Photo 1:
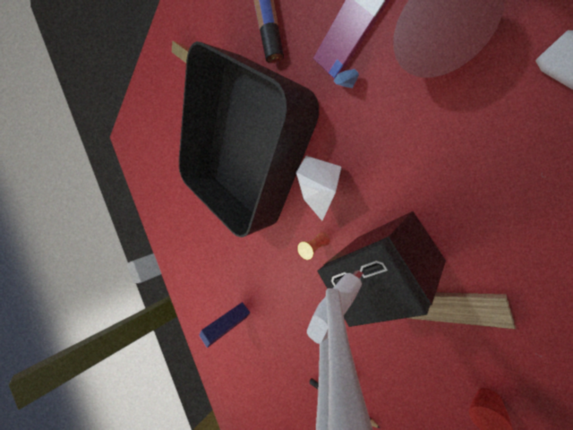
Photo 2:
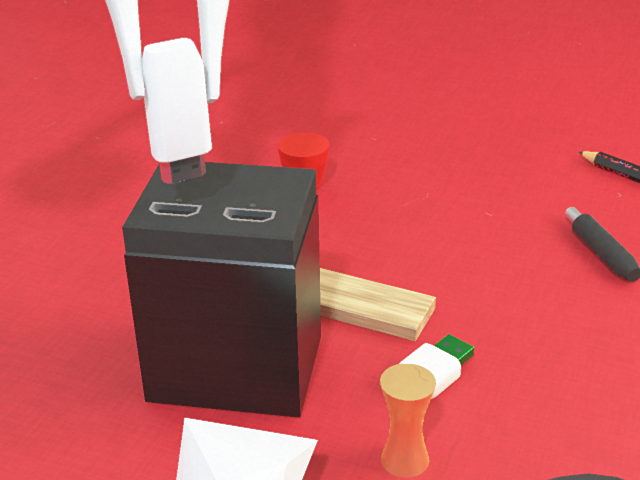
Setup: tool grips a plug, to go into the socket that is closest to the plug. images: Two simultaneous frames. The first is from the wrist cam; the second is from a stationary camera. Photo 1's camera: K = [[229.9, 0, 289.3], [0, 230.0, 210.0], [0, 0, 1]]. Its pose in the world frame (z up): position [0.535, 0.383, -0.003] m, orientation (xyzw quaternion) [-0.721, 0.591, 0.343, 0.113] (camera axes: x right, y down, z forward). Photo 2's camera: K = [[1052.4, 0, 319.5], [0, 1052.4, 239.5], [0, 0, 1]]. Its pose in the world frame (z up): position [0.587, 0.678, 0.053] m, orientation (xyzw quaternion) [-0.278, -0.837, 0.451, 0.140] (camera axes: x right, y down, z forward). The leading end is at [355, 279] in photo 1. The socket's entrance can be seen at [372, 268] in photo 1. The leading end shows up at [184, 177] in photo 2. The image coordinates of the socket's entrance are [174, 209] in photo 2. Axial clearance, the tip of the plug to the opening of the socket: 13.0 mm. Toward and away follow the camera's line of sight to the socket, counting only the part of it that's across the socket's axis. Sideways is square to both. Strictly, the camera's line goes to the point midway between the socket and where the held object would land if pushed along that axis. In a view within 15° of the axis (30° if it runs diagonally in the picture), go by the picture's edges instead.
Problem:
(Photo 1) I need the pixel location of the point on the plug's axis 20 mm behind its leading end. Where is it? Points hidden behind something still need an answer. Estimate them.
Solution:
[340, 298]
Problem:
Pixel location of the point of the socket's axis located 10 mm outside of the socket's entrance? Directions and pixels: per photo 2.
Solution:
[171, 183]
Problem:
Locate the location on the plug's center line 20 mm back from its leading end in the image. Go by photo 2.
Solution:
[178, 120]
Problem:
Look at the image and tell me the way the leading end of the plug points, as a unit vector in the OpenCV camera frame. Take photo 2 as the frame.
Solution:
[0.04, 0.85, 0.52]
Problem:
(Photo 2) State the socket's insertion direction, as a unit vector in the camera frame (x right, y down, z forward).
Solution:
[0.02, 0.83, 0.55]
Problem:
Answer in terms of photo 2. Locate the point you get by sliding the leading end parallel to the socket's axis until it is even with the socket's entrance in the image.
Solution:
[188, 212]
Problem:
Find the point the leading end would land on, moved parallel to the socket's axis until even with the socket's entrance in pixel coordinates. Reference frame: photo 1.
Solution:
[364, 269]
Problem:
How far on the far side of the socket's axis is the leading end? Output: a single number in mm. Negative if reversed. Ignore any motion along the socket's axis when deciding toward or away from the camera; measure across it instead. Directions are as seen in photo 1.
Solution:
+4
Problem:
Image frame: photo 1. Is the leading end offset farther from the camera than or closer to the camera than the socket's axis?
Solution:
Farther
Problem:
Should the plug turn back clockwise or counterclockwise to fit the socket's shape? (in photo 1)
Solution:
clockwise
